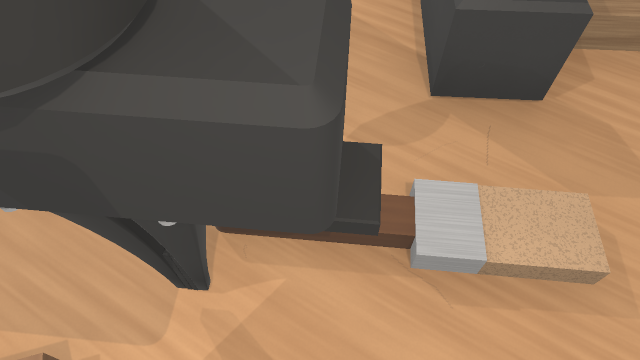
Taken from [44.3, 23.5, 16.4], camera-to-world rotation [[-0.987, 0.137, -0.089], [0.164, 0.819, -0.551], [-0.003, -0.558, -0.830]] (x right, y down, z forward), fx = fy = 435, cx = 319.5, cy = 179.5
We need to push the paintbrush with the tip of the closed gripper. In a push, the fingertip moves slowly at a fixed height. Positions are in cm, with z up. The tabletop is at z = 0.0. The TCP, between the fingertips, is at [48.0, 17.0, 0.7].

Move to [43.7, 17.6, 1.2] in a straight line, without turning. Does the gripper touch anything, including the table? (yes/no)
no
